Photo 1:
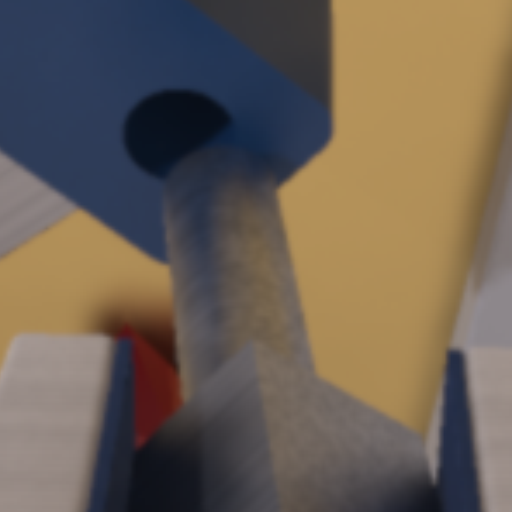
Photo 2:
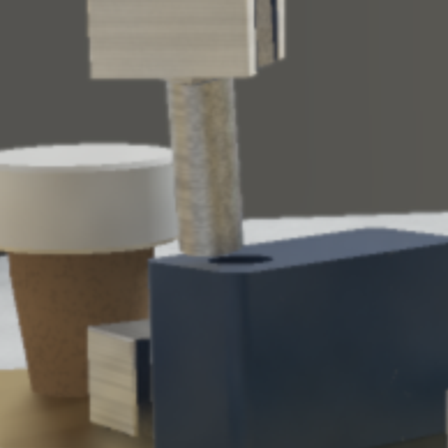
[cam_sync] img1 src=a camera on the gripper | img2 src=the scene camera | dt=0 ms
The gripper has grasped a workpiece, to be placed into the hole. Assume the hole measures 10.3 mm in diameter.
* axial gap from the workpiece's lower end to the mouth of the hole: 2.6 mm
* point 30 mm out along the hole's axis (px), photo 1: (139,400)
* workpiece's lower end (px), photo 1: (219,192)
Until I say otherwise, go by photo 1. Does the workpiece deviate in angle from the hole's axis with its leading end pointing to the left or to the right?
left
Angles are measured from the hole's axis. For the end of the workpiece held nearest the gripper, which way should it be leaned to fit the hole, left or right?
left
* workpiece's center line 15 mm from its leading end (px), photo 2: (204,152)
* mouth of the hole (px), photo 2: (240,259)
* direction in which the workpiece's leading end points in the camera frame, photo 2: [0.06, 0.95, 0.32]
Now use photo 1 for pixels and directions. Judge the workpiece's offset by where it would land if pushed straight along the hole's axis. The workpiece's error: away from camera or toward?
Away from the camera.
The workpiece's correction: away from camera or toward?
Toward the camera.
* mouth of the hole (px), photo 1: (179,136)
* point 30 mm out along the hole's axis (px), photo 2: (235,66)
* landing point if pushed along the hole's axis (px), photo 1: (221,173)
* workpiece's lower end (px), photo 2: (211,246)
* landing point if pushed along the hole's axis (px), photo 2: (211,263)
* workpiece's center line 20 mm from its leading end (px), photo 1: (246,365)
